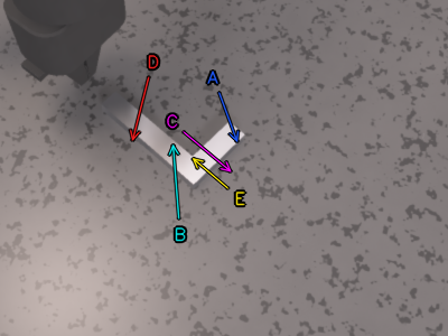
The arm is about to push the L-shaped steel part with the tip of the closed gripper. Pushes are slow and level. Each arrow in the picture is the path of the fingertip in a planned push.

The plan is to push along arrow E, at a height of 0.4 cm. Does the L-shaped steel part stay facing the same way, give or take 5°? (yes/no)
yes
